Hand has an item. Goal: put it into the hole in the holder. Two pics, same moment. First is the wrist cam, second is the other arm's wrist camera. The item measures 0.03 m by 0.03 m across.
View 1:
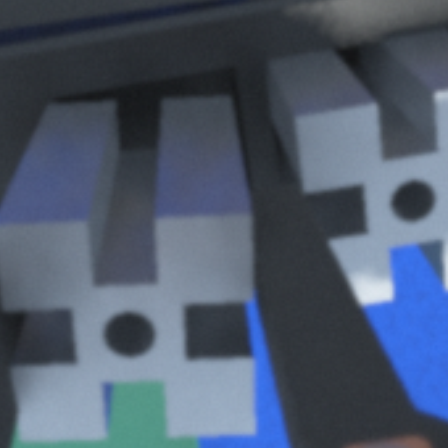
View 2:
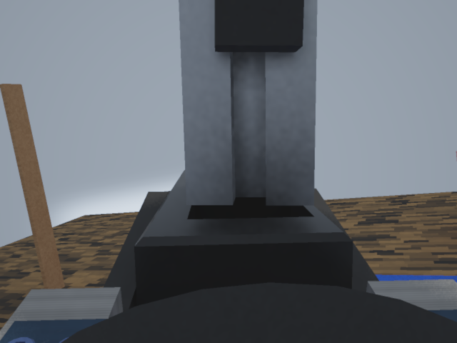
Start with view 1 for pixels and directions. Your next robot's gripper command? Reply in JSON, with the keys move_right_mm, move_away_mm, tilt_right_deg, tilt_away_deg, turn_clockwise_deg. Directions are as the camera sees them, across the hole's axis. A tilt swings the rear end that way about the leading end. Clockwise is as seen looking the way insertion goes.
{"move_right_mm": 2.6, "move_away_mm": -1.7, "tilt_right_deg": 2, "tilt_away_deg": 0, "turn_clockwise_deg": -7}
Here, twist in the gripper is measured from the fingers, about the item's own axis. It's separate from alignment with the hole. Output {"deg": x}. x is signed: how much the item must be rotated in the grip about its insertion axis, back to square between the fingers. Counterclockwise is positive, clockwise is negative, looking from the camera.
{"deg": 7}
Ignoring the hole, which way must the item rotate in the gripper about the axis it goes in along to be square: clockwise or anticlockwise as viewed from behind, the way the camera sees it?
anticlockwise
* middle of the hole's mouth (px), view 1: (159, 168)
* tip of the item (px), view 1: (144, 186)
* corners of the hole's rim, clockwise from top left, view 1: (53, 98), (234, 66), (259, 235), (90, 263)
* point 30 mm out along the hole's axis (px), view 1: (162, 235)
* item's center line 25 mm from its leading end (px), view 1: (138, 244)
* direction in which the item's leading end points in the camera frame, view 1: [0.02, -0.41, 0.91]
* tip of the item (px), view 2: (251, 191)
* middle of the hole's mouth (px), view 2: (246, 204)
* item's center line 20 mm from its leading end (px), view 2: (250, 117)
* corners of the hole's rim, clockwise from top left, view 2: (194, 195), (290, 193), (314, 216), (186, 219)
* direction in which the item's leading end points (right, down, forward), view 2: [0.02, 0.99, 0.16]
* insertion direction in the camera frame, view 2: [0.02, 0.99, 0.13]
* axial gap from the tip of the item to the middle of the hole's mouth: 4.2 mm
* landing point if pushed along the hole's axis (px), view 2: (251, 206)
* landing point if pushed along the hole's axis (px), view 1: (144, 178)
